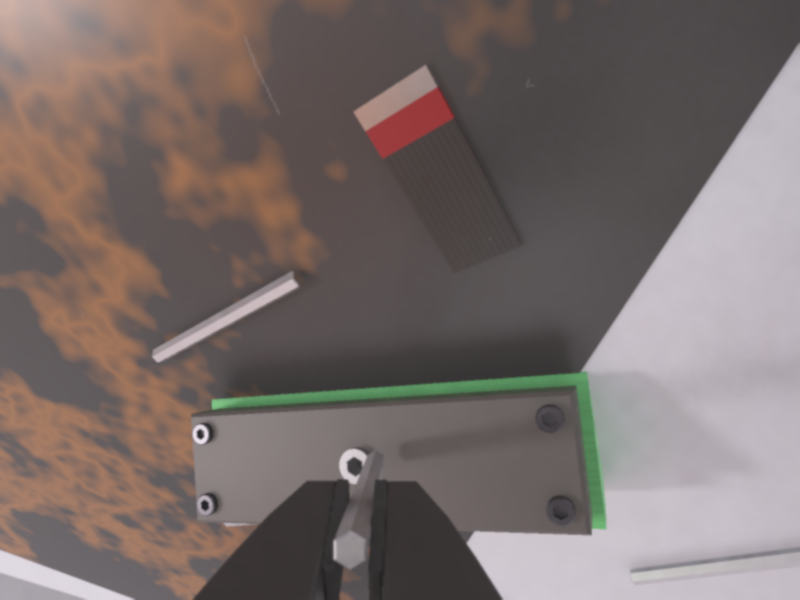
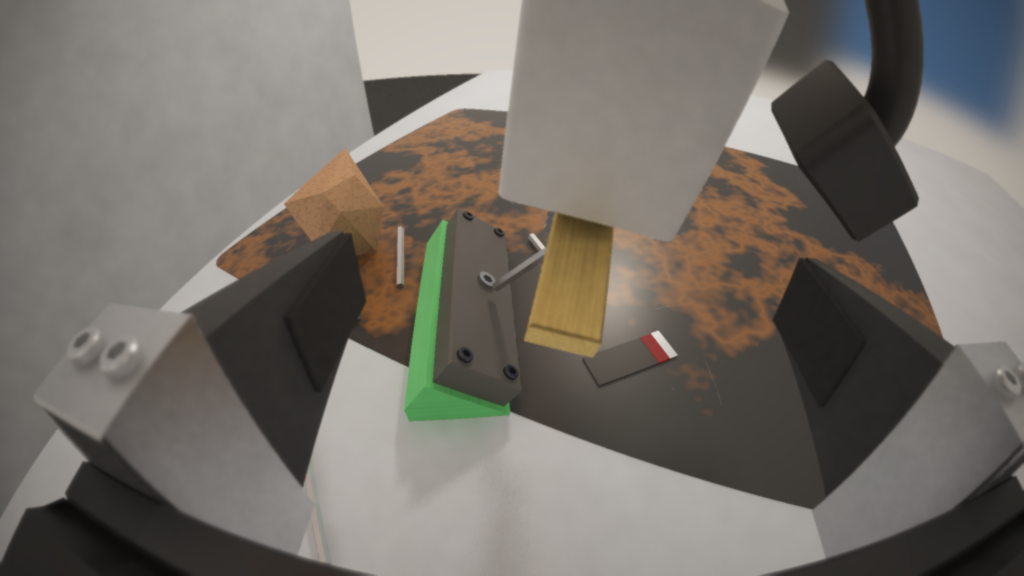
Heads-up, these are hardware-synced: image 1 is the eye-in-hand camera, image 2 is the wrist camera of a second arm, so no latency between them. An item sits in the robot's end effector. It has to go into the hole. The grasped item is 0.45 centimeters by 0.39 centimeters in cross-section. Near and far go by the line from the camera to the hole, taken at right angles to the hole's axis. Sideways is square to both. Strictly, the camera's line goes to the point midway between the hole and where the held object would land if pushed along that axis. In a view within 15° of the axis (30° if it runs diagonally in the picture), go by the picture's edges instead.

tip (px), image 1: [375, 460]
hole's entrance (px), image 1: [354, 466]
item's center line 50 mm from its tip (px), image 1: [356, 528]
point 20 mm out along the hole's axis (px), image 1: [311, 490]
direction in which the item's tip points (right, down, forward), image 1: [0.00, 0.10, 0.99]
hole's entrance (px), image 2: [487, 278]
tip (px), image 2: [495, 286]
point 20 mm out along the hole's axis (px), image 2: [514, 246]
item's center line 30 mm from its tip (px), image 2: [540, 256]
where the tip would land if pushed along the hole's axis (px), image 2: [492, 290]
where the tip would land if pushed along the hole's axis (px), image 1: [380, 457]
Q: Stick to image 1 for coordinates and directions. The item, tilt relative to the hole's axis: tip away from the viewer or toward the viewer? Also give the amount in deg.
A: away, 20°
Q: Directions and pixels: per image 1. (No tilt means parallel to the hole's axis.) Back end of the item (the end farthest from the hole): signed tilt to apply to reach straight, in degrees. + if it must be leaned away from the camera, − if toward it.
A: 20°
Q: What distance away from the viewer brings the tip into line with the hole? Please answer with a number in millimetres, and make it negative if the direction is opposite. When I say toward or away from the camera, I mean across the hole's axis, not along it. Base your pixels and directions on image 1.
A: 7.2
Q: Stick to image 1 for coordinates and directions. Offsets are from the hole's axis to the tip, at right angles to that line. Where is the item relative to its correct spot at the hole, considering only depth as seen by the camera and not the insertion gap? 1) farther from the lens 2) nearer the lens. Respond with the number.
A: 2
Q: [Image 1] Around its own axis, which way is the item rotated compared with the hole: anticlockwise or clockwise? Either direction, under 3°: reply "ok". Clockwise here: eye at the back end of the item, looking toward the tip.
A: clockwise
